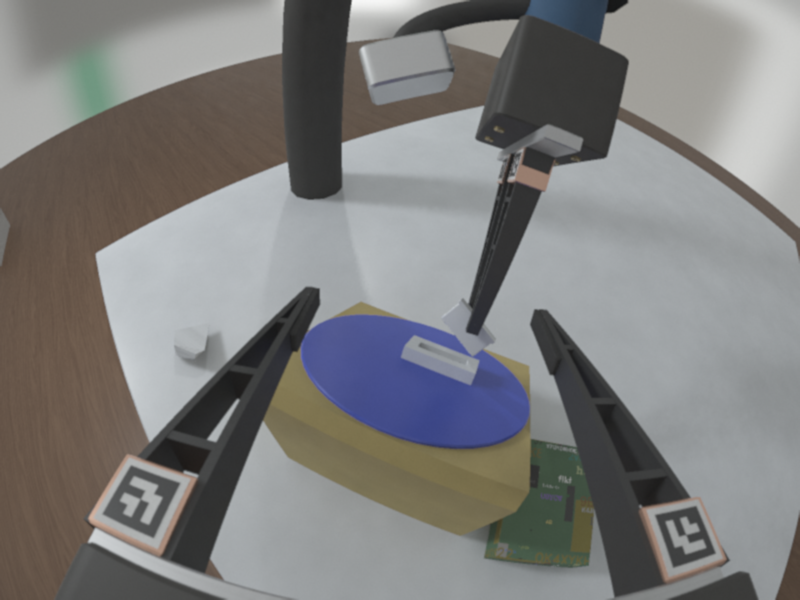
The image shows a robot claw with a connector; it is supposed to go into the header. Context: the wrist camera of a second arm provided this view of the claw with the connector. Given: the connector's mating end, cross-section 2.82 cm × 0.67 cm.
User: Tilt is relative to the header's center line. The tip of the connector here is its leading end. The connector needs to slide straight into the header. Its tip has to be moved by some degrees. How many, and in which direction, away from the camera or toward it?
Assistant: 2 degrees, toward the camera.
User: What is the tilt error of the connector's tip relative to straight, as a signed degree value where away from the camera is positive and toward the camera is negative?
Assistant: +2°
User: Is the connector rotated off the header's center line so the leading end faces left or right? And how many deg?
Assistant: left, 31°
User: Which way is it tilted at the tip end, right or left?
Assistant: left
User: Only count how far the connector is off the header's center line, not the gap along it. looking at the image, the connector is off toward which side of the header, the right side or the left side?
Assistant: the right side
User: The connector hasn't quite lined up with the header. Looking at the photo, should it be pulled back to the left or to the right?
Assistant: It should be pulled back to the left.
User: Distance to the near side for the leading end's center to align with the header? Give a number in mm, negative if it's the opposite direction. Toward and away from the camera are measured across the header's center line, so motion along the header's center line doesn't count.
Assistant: 9
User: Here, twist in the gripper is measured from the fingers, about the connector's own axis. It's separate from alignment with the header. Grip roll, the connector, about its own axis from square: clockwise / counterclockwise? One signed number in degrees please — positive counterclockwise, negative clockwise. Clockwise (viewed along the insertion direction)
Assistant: -14
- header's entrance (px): [443, 353]
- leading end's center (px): [457, 336]
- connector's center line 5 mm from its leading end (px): [464, 330]
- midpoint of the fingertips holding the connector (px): [470, 327]
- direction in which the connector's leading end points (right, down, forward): [-0.70, 0.61, 0.38]
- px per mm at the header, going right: 1.8
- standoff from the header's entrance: 9 mm
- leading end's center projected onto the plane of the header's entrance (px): [452, 350]
